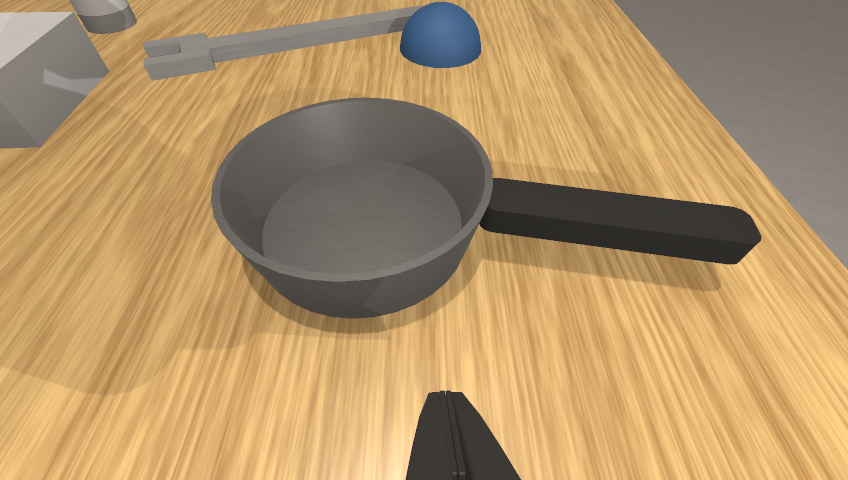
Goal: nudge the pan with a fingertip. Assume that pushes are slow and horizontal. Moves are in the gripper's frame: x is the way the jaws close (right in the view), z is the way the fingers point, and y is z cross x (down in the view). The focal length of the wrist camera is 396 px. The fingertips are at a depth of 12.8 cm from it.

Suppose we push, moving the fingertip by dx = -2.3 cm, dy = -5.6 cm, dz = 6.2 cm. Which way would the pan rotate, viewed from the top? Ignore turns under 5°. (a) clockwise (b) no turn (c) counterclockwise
b
